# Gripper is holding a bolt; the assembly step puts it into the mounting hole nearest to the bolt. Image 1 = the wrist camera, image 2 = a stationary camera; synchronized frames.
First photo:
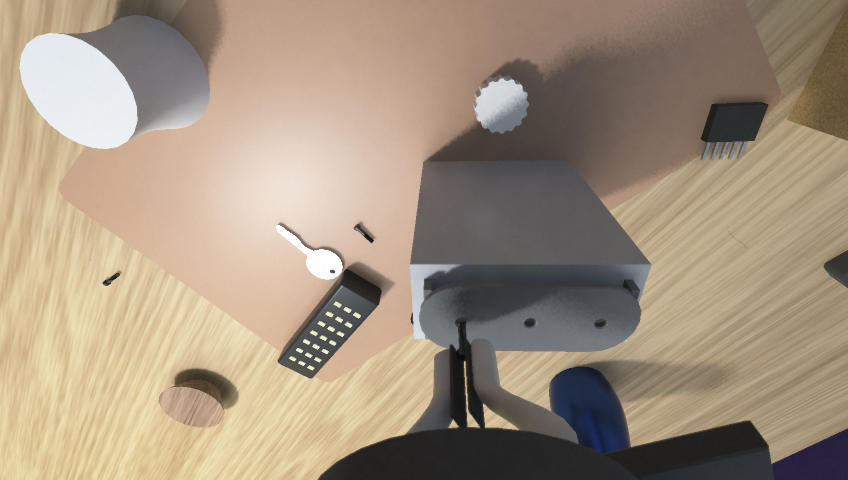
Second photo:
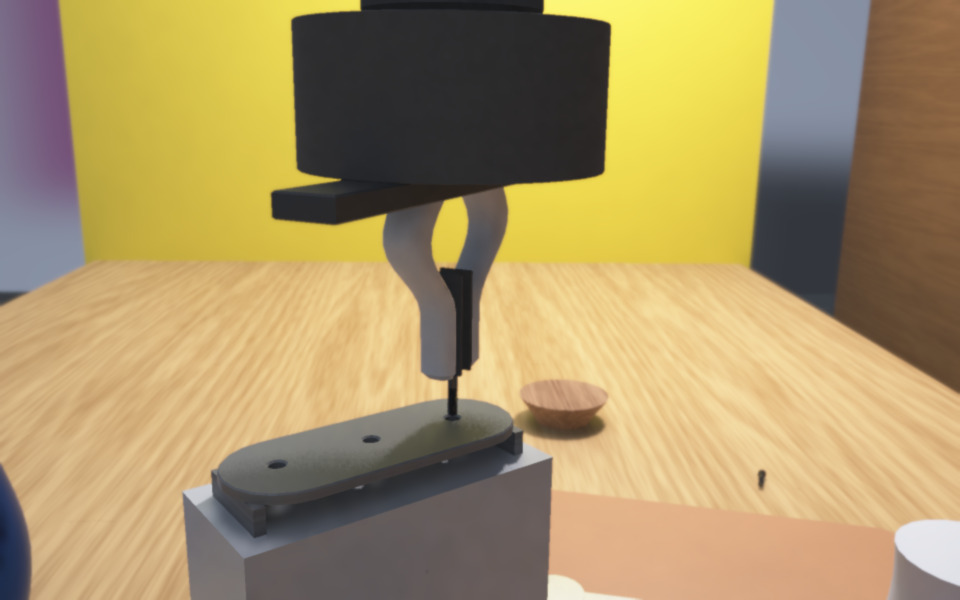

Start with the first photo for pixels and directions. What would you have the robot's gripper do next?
It's lined up and straight, so push it straight in.
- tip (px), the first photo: (461, 324)
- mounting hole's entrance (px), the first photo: (461, 322)
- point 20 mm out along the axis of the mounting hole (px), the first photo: (463, 363)
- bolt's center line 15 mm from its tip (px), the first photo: (463, 354)
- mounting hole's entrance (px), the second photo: (452, 417)
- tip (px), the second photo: (452, 414)
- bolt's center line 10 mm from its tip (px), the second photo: (452, 380)
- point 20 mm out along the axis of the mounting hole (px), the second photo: (452, 348)
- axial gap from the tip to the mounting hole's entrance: 1.0 mm
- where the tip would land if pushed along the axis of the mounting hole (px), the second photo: (452, 417)
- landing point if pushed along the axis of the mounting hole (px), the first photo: (461, 322)
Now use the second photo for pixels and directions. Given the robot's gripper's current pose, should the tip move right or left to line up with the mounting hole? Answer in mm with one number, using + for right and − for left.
0.0
